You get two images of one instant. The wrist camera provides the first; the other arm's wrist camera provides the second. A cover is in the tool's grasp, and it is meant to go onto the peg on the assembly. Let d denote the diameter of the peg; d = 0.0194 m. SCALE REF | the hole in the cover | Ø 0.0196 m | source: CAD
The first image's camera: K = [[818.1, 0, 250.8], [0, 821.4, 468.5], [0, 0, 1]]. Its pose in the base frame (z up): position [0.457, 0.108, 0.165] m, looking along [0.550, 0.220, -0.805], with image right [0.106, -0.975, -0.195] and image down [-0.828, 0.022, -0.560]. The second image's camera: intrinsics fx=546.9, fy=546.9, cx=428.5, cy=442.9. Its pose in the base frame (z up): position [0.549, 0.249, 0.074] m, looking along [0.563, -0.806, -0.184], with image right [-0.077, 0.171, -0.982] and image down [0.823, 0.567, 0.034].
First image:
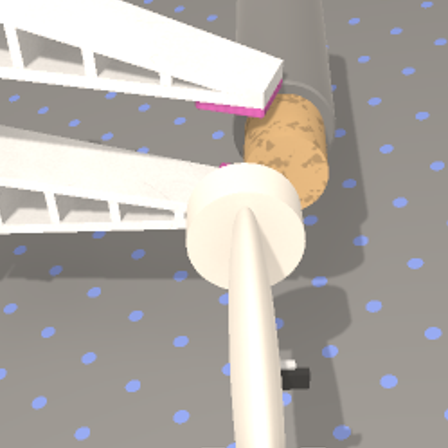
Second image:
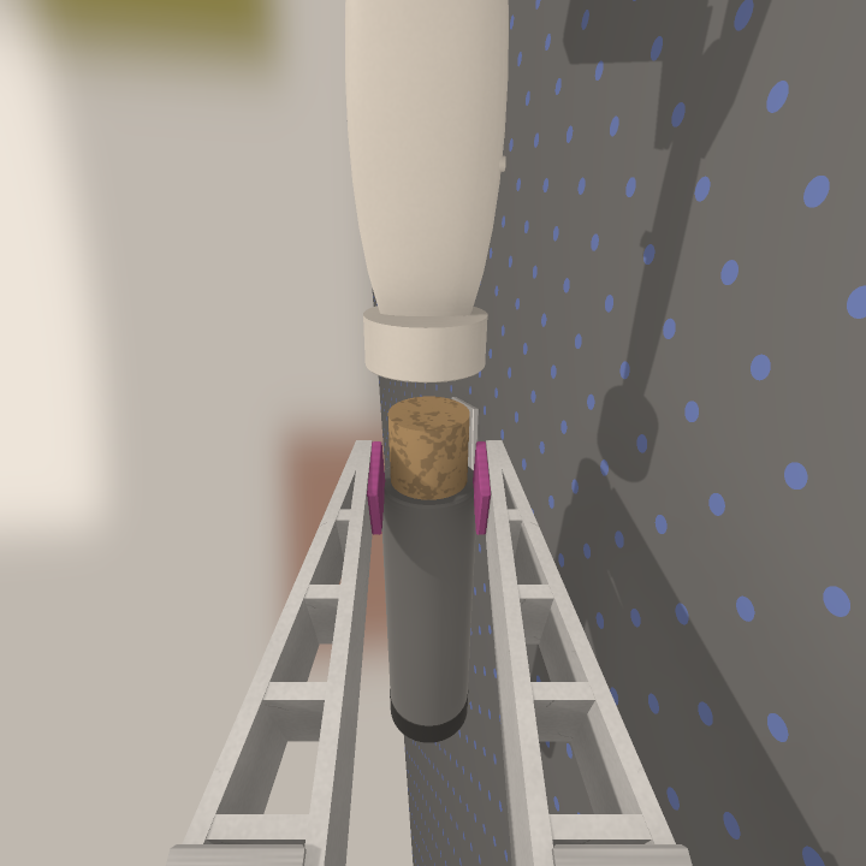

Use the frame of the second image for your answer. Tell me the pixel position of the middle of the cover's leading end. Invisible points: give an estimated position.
x=425, y=363

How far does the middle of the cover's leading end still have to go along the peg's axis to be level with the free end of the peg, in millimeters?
15.7 mm

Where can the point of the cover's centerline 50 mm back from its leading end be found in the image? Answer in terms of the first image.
x=255, y=383

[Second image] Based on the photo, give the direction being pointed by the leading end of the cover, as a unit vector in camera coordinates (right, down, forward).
[-0.01, 0.90, 0.43]

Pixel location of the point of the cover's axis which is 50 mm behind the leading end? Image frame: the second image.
x=426, y=77

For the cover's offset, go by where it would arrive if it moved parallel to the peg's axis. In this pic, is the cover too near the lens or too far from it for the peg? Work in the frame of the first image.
Too near

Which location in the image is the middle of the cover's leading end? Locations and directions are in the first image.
x=243, y=214

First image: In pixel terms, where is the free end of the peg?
x=286, y=175

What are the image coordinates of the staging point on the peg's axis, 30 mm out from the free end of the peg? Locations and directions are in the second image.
x=428, y=283

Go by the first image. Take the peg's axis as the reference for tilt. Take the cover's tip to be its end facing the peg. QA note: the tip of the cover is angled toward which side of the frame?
Left

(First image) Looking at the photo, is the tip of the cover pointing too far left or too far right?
It's pointing too far left.

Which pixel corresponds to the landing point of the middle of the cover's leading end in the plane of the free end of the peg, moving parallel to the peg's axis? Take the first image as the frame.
x=244, y=173

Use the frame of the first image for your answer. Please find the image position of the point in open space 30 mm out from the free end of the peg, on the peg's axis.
x=289, y=258

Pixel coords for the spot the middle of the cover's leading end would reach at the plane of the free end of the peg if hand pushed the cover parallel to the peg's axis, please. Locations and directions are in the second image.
x=425, y=431

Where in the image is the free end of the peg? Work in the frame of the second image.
x=428, y=412

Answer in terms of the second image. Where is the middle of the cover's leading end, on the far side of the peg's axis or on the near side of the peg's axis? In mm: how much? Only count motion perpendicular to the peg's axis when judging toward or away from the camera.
near side, 9.5 mm

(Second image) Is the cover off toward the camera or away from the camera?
toward the camera
